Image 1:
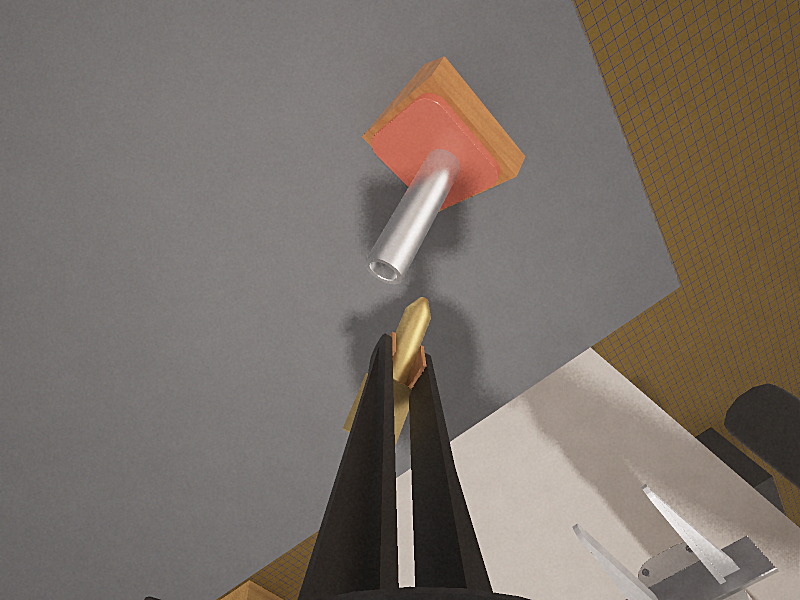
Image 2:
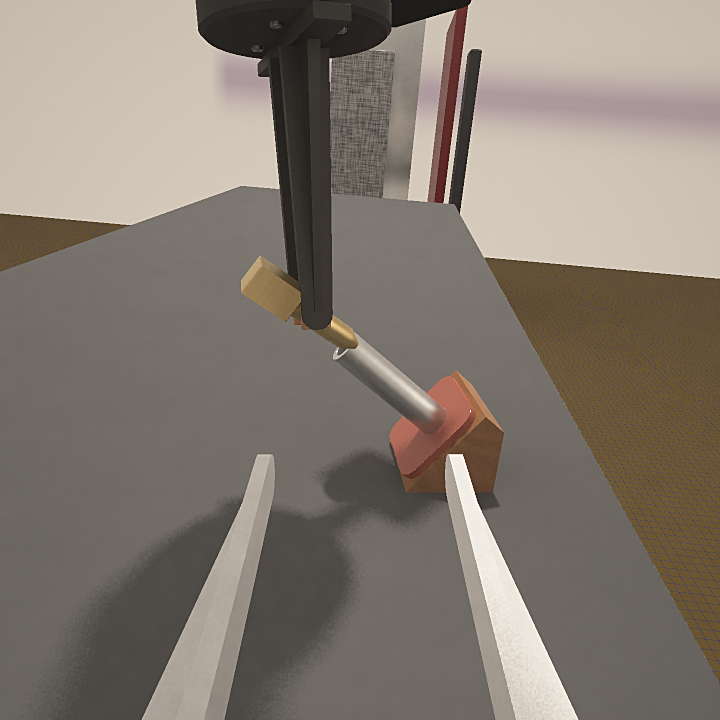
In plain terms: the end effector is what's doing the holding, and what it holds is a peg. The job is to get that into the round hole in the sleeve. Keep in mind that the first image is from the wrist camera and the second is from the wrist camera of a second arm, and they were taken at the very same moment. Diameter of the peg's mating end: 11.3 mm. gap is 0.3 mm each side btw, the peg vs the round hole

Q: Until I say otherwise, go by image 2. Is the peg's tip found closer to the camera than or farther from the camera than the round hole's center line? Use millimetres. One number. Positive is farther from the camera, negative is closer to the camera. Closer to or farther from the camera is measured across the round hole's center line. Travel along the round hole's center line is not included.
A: -20.1
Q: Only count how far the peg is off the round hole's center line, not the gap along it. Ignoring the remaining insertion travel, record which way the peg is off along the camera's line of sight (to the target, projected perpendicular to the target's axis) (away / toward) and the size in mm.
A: Toward, 20.1 mm
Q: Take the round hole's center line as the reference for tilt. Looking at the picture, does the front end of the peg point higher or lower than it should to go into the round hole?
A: higher
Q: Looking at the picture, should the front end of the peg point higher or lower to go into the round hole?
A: lower
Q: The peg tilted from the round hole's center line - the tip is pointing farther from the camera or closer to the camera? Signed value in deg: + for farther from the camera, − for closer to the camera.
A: 6
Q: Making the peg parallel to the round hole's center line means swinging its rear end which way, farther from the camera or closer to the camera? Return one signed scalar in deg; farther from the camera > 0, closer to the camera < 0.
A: 6
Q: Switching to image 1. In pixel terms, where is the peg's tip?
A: [423, 299]
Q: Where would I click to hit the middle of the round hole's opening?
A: [383, 271]
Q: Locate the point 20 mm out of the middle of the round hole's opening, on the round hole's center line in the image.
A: [361, 310]
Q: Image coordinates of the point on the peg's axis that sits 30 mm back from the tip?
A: [397, 365]
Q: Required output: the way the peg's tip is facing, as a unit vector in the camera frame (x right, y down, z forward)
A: [0.37, -0.87, 0.32]
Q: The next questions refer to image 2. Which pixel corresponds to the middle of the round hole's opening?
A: [344, 345]
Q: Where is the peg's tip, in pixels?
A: [356, 345]
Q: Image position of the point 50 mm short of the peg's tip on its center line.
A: [270, 286]
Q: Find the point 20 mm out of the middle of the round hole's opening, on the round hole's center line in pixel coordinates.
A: [314, 321]
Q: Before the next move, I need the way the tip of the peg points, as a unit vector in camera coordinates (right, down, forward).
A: [0.75, 0.51, 0.43]
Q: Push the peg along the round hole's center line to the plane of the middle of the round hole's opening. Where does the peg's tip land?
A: [359, 348]
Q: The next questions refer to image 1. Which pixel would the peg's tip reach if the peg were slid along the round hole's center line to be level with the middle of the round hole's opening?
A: [425, 295]
